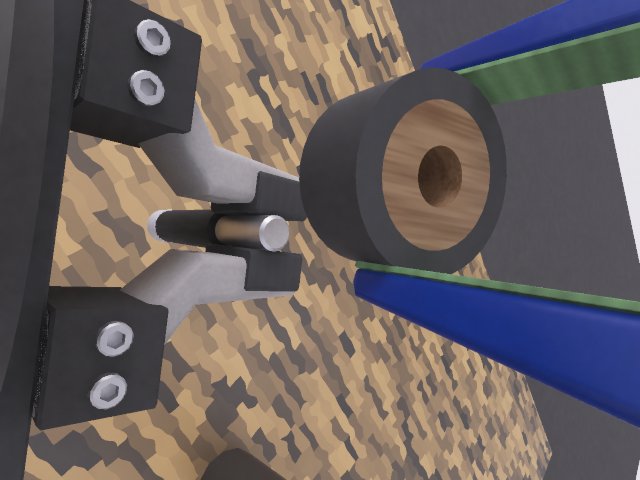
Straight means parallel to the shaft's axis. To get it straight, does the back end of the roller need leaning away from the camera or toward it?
Away from the camera
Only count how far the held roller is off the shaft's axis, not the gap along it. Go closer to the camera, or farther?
Closer.
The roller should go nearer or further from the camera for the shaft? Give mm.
Nearer, 5.8 mm.
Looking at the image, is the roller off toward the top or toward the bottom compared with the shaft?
It's off toward the top of the image.
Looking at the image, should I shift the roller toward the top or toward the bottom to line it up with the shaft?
Shift it toward the bottom of the image.
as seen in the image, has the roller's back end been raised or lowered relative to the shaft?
it's been lowered.
